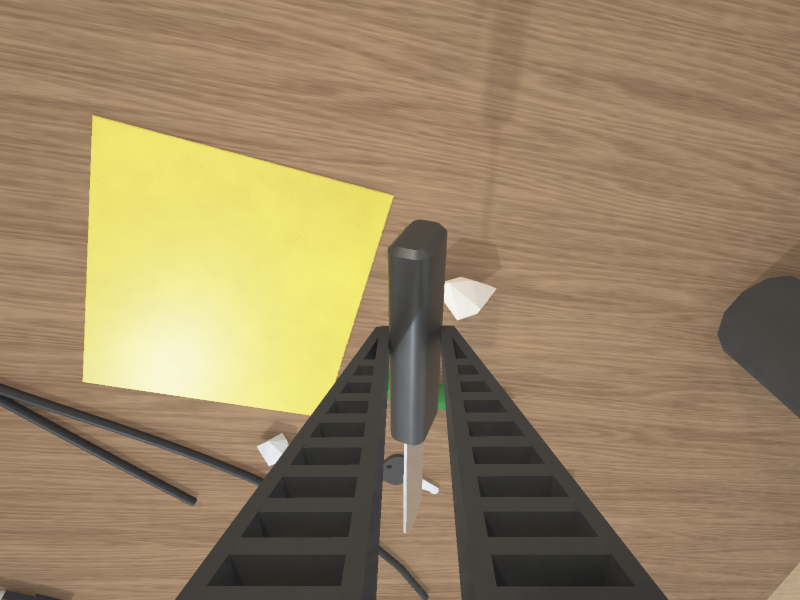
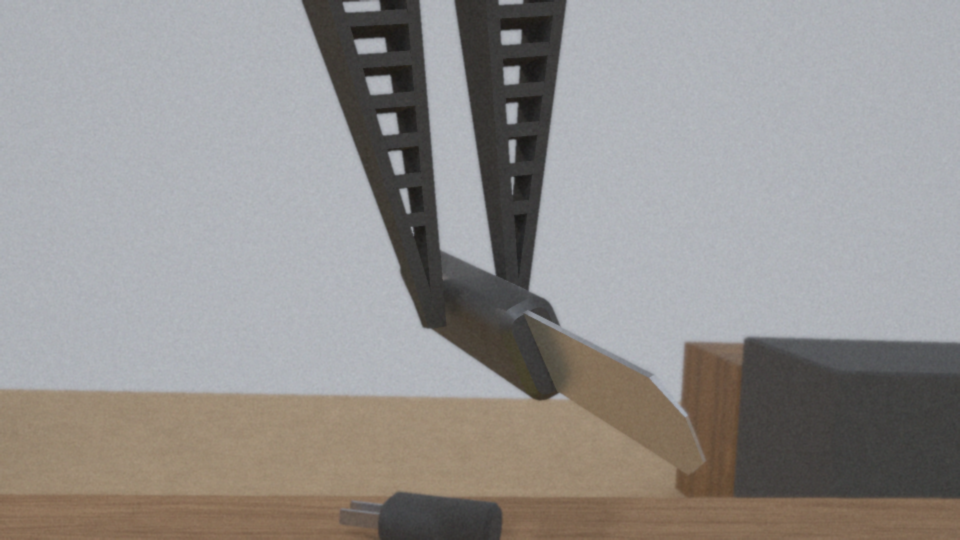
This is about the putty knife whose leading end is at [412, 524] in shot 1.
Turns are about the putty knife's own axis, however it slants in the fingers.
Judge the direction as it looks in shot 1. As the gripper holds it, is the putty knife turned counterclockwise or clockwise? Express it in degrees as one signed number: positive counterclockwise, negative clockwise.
-20.5

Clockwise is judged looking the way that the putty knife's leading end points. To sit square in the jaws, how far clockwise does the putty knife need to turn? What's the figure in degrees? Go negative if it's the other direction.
-20.5

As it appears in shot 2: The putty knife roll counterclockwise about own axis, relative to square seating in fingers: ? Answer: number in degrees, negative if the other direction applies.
20.5
